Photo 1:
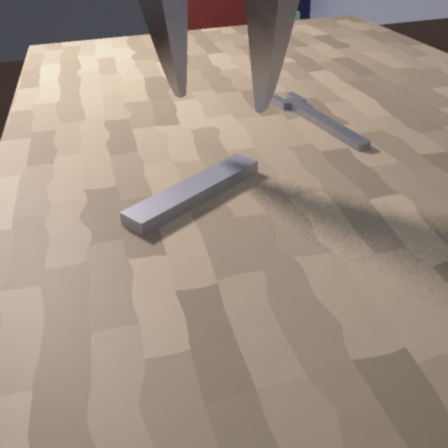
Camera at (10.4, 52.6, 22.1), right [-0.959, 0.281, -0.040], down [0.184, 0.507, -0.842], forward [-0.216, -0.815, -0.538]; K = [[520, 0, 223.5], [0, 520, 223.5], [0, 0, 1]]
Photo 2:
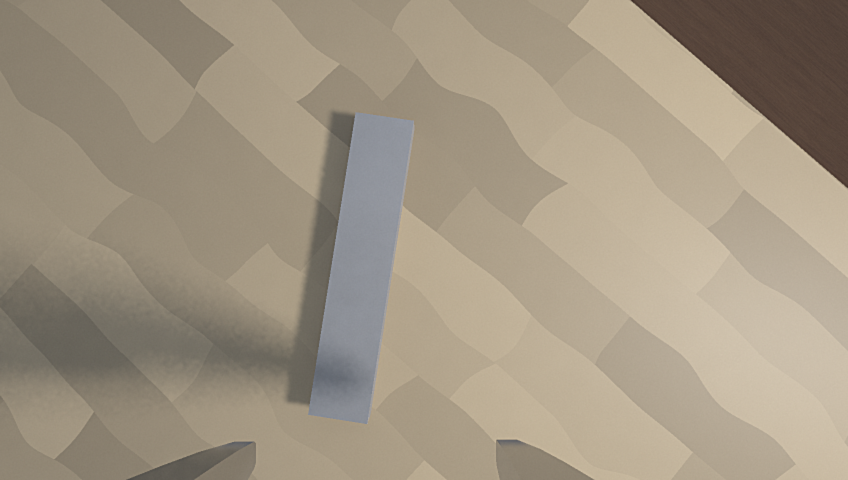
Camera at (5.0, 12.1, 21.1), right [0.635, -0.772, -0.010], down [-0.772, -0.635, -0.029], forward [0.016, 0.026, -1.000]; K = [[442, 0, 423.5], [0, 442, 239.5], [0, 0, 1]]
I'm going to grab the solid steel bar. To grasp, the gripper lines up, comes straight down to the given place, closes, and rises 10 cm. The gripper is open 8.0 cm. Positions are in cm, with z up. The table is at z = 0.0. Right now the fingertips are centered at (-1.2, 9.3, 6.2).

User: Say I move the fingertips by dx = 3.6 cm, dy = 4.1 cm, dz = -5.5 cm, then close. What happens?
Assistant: It's held firmly, and lifts cleanly.

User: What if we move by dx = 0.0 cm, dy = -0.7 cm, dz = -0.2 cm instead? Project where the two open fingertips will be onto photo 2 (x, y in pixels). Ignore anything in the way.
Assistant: (273, 463) and (510, 461)

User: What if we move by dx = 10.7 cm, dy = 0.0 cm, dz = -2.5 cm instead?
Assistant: (454, 213) and (658, 210)

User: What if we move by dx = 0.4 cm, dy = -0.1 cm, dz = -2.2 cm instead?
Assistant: (285, 421) and (494, 419)

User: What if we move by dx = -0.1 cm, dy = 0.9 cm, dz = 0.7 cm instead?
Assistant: (222, 446) and (473, 445)

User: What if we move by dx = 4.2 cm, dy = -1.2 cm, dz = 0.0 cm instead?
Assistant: (362, 378) and (602, 376)

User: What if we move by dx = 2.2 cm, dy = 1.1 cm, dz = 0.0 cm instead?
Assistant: (273, 380) and (513, 378)
